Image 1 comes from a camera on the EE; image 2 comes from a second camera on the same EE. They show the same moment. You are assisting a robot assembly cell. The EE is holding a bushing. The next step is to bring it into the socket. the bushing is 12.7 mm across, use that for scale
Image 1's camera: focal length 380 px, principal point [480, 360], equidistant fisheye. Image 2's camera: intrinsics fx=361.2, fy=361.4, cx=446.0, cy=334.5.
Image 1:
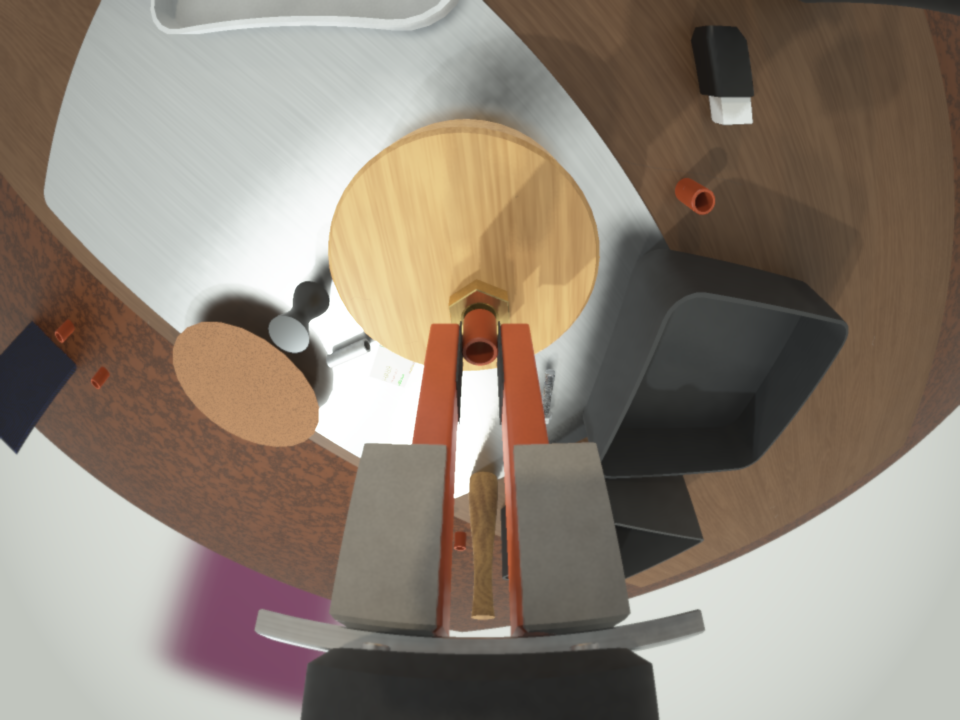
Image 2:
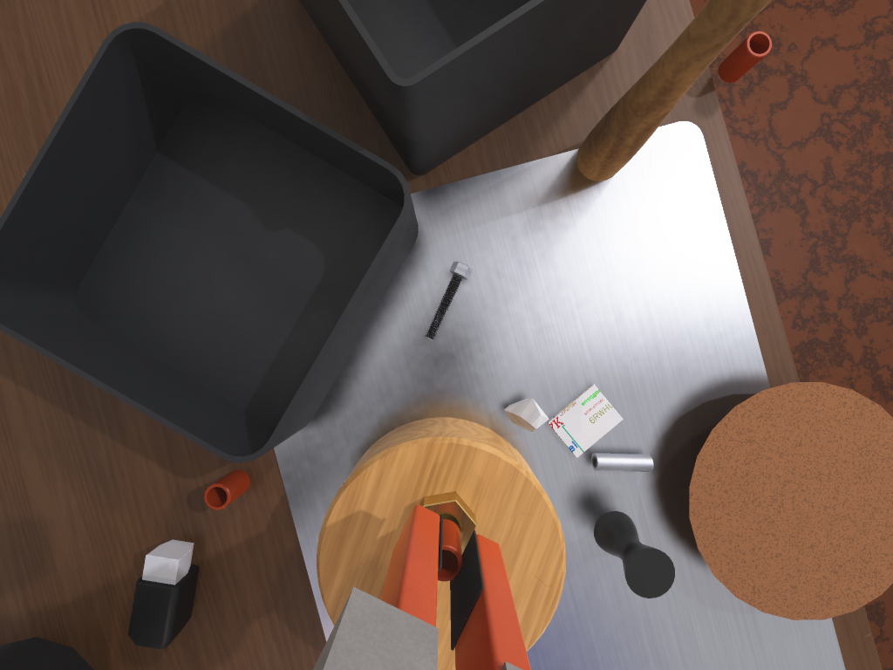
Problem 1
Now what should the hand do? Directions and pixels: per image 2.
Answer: It's lined up and straight, so push it straight in.
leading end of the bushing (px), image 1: [479, 323]
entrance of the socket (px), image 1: [480, 318]
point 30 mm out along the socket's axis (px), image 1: [479, 370]
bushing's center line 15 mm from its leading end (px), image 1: [479, 347]
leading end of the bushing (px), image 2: [444, 535]
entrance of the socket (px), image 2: [444, 530]
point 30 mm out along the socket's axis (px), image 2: [444, 581]
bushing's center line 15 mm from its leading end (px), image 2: [444, 558]
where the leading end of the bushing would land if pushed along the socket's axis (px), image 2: [444, 531]
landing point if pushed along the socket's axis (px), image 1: [480, 318]
